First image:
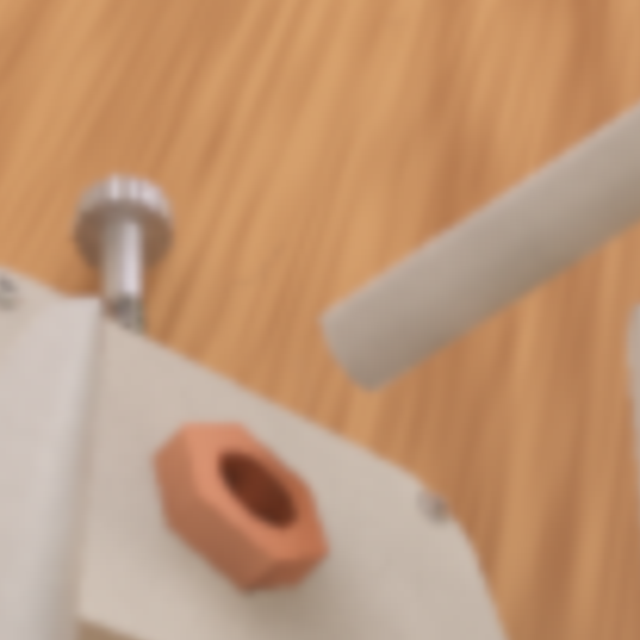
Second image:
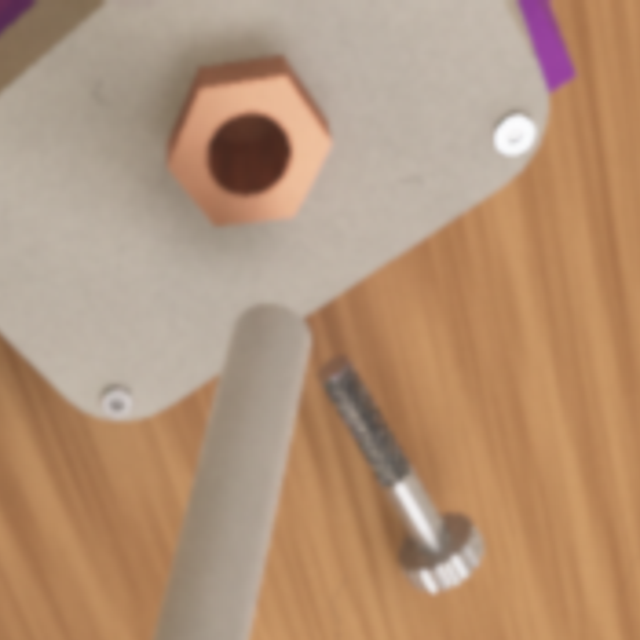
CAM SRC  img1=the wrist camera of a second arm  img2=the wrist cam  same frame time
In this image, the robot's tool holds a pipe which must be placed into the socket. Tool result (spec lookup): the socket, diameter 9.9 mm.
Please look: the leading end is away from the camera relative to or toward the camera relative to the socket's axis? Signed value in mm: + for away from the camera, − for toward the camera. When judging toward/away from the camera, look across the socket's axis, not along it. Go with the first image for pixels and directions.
17.2

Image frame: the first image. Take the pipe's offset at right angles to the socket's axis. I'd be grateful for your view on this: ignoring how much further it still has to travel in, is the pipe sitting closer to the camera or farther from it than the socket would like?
farther

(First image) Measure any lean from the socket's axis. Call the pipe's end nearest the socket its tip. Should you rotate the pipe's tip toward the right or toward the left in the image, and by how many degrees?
Toward the right, 12°

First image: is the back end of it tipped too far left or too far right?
right
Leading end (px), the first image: (350, 352)
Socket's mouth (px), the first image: (257, 489)
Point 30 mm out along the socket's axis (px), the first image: (469, 276)
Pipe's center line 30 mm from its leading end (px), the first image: (595, 193)
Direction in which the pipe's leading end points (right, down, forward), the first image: [-0.79, 0.52, 0.32]
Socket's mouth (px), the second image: (249, 155)
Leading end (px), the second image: (270, 338)
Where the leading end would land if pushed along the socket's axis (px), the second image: (266, 291)
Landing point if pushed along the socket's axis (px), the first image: (289, 414)

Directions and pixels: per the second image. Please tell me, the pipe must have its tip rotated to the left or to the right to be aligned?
To the left.

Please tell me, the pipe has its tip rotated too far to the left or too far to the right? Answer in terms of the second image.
Too far to the right.
